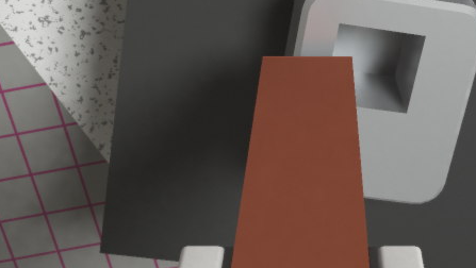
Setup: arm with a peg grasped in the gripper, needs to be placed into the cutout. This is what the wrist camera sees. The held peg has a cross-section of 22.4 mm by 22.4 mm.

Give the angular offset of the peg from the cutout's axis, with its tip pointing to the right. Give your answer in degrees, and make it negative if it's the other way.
3
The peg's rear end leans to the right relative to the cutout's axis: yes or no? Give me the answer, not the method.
No
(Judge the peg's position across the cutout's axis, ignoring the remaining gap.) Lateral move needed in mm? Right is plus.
18 mm
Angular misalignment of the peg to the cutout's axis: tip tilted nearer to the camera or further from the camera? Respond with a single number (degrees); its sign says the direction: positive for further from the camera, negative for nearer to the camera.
1
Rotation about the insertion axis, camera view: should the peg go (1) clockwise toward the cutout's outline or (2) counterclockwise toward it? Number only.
1
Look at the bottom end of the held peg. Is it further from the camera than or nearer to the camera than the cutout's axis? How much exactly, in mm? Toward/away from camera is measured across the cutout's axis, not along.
Further, 2 mm
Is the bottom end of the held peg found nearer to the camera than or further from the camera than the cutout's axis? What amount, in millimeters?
Further, 2 mm
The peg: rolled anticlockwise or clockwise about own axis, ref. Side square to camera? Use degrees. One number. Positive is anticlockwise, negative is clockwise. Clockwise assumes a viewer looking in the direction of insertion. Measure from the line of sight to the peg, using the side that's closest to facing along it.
2
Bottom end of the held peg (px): (307, 96)
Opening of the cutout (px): (373, 69)
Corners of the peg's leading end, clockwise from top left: (262, 56), (352, 56), (351, 135), (264, 135)
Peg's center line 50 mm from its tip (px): (304, 206)
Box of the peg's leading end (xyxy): [262, 56, 352, 135]
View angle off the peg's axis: 26°
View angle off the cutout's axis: 26°
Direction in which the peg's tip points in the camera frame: [0.00, -0.37, 0.93]
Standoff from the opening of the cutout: 5 mm
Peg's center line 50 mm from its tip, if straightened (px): (320, 208)
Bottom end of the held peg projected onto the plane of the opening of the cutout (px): (306, 88)
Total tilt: 4°
